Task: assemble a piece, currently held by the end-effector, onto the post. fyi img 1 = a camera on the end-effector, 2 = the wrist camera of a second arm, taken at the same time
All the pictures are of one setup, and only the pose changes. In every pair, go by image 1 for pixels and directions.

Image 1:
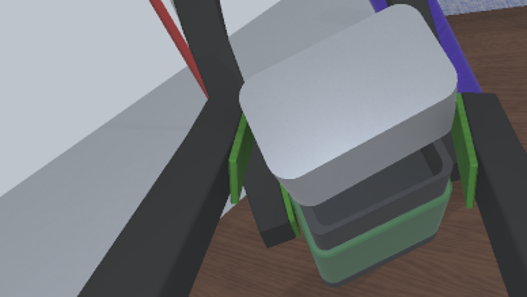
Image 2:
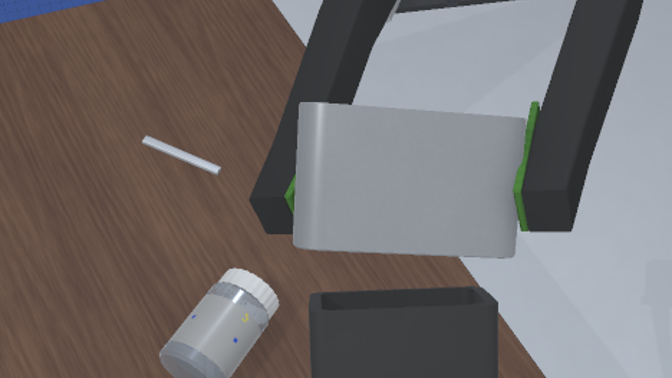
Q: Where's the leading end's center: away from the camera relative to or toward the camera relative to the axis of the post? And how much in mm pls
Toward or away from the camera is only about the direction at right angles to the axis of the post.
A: Away, 7 mm

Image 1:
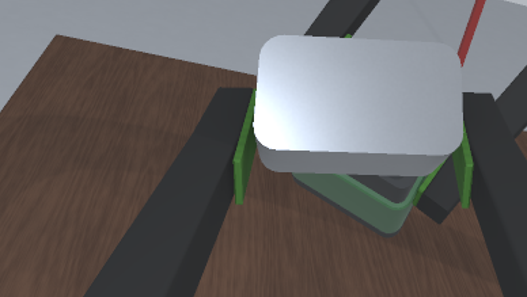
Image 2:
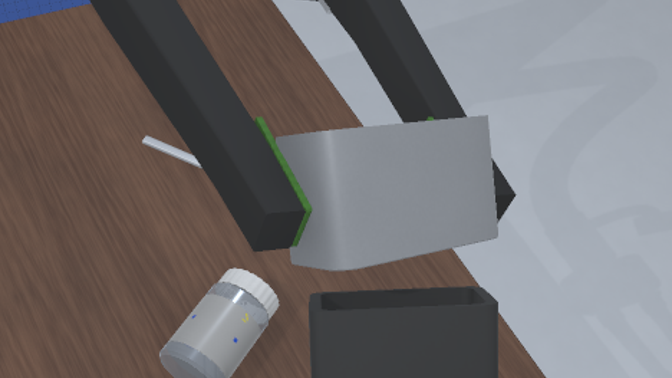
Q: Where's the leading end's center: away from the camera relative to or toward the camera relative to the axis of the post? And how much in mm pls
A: Toward, 4 mm

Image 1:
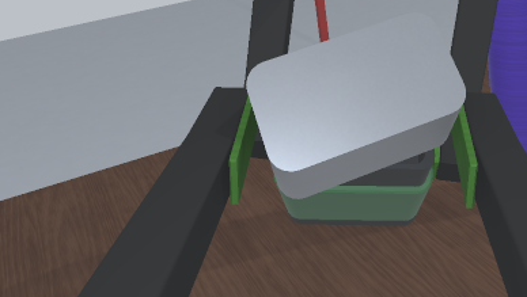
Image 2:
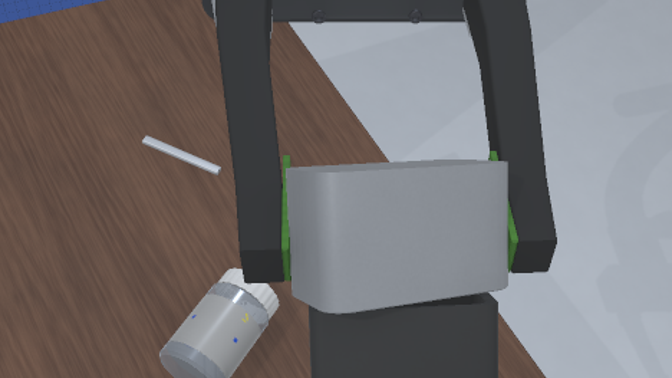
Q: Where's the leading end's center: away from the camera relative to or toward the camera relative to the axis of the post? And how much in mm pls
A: 0 mm

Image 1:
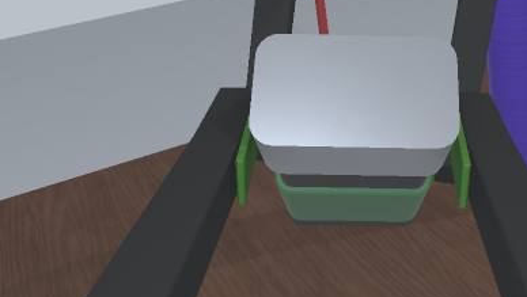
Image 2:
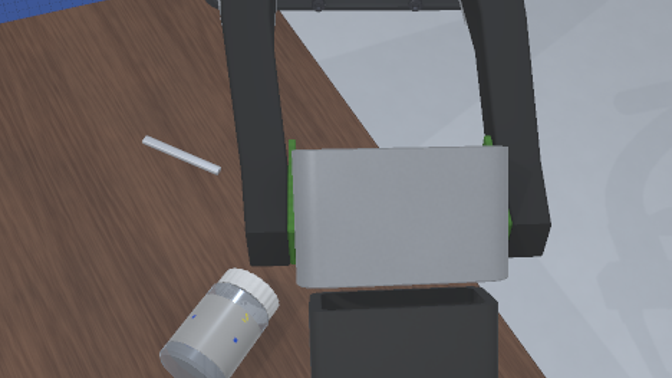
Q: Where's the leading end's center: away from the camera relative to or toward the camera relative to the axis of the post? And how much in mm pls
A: 0 mm
